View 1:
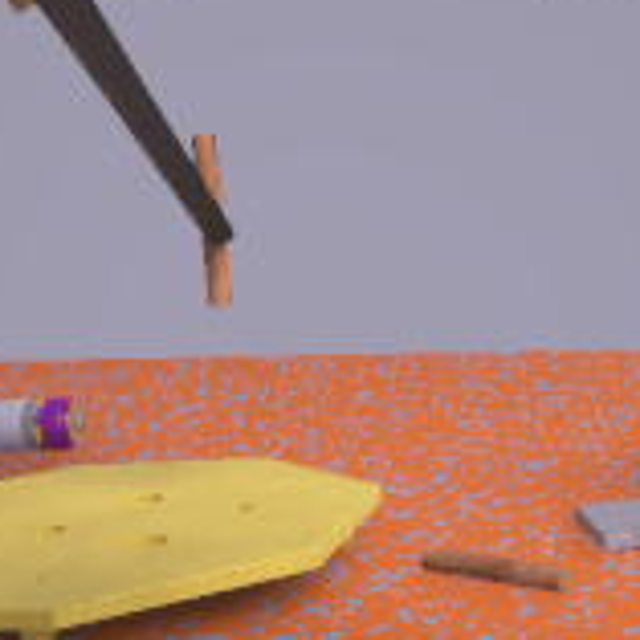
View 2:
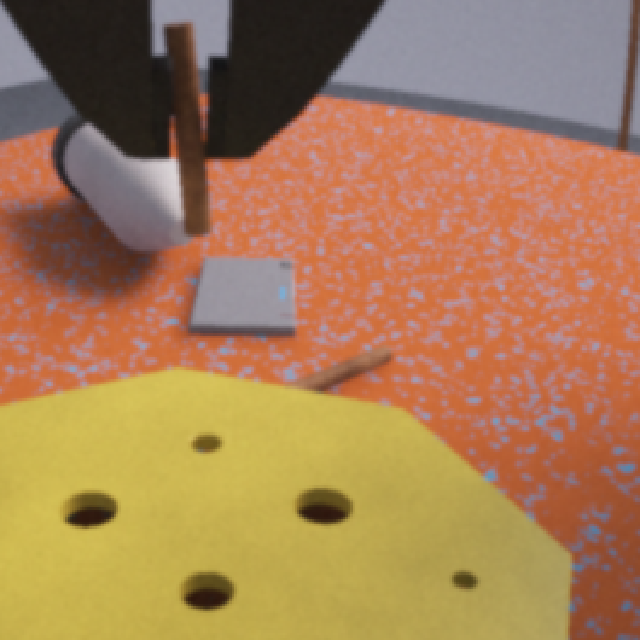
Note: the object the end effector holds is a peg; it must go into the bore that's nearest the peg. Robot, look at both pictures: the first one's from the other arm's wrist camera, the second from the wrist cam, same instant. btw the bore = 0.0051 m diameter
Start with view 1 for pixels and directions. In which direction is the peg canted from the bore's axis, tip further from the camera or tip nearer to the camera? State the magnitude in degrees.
nearer, 4°
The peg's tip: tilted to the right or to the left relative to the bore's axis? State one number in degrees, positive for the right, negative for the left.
0
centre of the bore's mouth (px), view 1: x=238, y=508
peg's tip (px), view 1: x=221, y=306
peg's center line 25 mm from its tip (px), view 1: x=205, y=162
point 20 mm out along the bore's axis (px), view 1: x=225, y=395
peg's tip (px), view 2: x=198, y=231
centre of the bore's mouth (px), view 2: x=205, y=442
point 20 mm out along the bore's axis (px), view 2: x=203, y=331
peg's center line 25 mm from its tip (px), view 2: x=181, y=57
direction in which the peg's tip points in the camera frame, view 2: [0.10, 0.86, 0.50]
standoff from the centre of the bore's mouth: 35.4 mm
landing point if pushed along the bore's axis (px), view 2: x=202, y=440
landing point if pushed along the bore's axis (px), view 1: x=242, y=507
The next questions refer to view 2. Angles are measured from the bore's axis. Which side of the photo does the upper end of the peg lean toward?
The left.
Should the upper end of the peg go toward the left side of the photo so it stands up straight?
No
